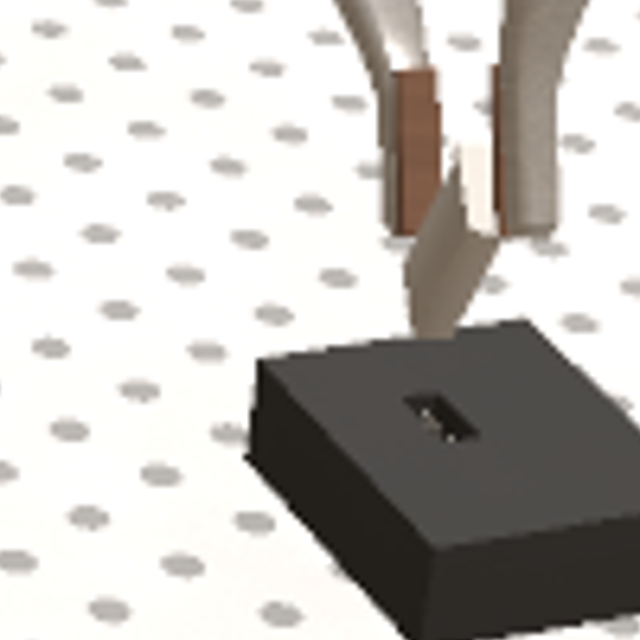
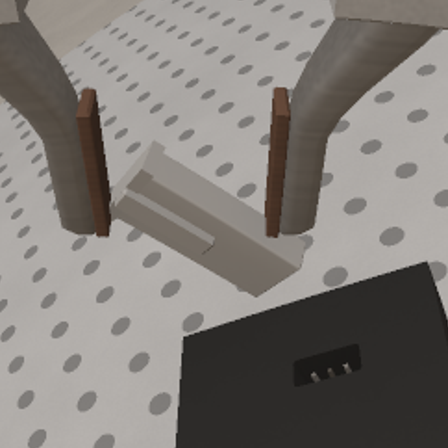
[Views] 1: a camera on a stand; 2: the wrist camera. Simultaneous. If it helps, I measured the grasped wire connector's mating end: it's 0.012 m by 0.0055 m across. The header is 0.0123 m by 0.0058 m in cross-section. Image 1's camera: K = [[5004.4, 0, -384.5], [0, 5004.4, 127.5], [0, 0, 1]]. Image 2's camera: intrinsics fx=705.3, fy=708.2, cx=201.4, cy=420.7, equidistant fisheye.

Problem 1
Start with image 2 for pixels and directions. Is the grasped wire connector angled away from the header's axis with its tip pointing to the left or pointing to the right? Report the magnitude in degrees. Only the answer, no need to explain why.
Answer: right, 25°
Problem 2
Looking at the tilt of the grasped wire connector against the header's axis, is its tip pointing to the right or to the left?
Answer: right
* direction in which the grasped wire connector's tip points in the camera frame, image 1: [-0.14, 0.55, 0.82]
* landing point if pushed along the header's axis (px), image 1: [407, 423]
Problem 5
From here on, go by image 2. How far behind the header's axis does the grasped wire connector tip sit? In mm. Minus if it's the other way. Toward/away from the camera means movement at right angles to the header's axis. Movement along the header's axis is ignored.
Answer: +5.0
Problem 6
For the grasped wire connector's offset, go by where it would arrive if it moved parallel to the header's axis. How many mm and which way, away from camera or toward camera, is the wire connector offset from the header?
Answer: 5.0 mm away from the camera.
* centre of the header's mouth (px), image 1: [440, 416]
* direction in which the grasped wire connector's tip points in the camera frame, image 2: [0.83, 0.40, 0.40]
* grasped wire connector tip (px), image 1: [425, 302]
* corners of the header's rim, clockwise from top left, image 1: [400, 397], [437, 391], [481, 436], [444, 442]
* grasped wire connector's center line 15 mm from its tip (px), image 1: [456, 242]
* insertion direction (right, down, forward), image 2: [0.47, 0.51, 0.72]
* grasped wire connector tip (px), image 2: [281, 271]
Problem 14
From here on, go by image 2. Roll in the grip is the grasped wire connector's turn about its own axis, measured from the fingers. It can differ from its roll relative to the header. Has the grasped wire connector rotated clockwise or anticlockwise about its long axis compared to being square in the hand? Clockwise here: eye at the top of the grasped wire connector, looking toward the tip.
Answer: clockwise
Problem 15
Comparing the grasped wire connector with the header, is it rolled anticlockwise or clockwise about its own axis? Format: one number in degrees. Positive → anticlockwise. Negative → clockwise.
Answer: -15
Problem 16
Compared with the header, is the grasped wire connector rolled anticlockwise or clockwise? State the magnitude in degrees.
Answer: clockwise, 15°
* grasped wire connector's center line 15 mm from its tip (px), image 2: [202, 223]
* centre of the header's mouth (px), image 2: [326, 365]
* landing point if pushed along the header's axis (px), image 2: [323, 342]
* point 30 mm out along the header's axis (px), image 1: [470, 224]
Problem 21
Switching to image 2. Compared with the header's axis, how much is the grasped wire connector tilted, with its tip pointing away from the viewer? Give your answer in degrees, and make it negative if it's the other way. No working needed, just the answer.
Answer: -15
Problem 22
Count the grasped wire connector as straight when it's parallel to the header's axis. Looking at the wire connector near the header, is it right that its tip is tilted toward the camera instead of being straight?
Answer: Yes
